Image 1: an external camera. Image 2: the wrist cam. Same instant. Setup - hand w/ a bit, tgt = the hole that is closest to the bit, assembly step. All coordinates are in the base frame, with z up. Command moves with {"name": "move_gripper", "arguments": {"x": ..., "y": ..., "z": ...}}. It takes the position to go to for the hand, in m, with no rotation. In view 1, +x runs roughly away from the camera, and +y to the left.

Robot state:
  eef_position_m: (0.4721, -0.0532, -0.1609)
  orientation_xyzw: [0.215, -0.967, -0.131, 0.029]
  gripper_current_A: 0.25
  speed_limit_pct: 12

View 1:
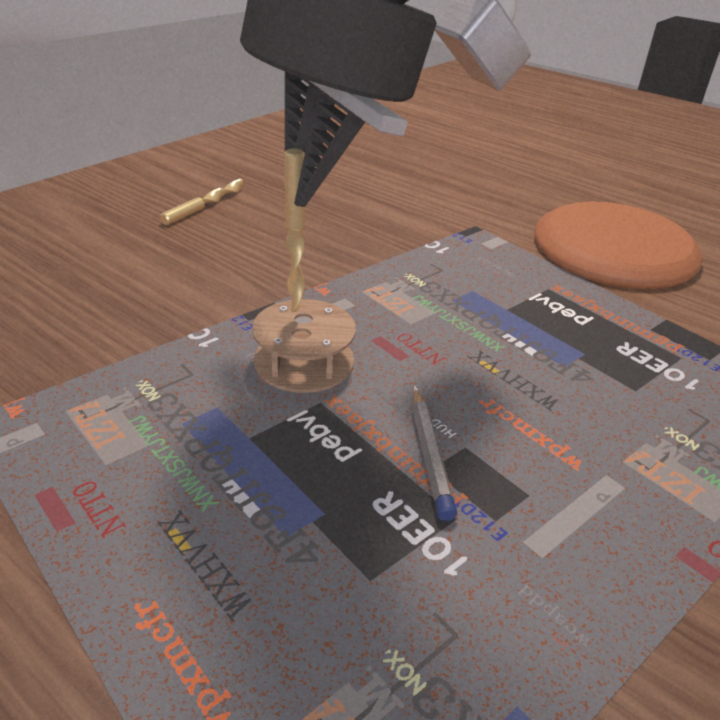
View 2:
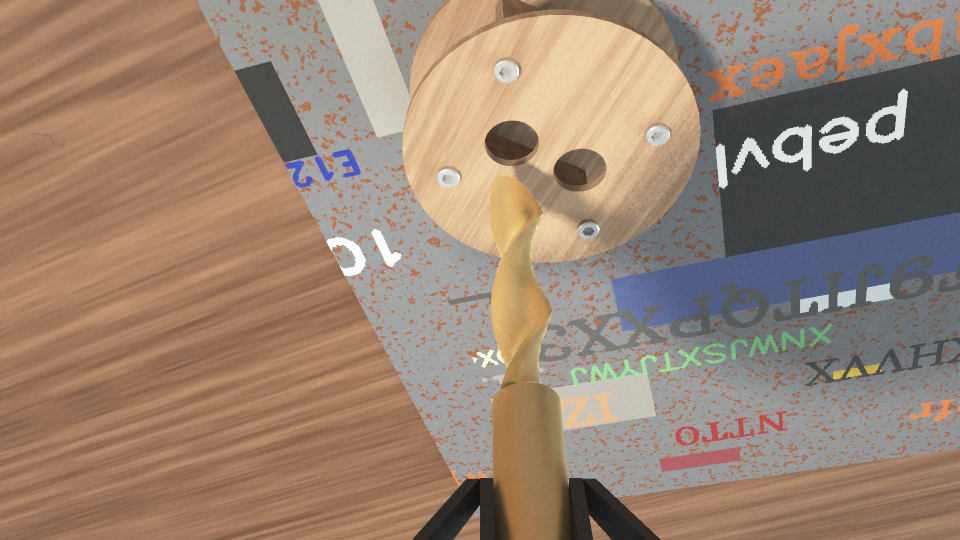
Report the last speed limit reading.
12%

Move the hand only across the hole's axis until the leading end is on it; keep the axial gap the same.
{"name": "move_gripper", "arguments": {"x": 0.4745, "y": -0.0572, "z": -0.1609}}

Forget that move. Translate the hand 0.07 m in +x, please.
{"name": "move_gripper", "arguments": {"x": 0.5421, "y": -0.0532, "z": -0.1609}}
